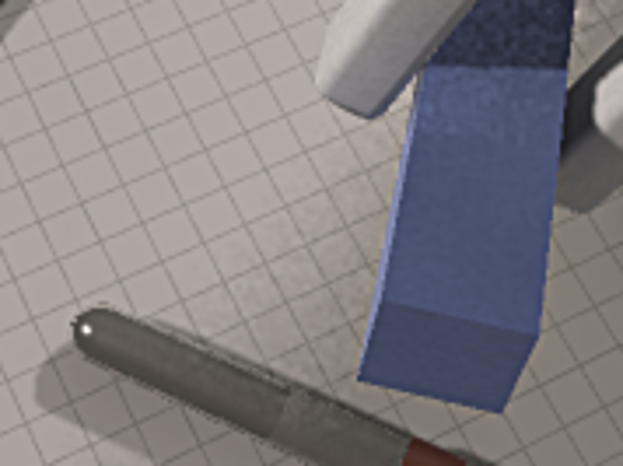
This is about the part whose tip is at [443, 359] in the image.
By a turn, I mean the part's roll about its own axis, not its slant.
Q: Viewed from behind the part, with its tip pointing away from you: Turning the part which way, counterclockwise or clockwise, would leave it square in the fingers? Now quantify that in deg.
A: Counterclockwise, 18°
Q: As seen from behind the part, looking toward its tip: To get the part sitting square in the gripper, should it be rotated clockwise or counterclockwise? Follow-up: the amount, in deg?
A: Counterclockwise, 18°
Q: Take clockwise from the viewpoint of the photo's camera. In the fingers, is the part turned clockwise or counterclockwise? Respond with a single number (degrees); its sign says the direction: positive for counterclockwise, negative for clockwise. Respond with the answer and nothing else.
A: 18
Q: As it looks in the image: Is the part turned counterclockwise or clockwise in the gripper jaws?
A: Counterclockwise
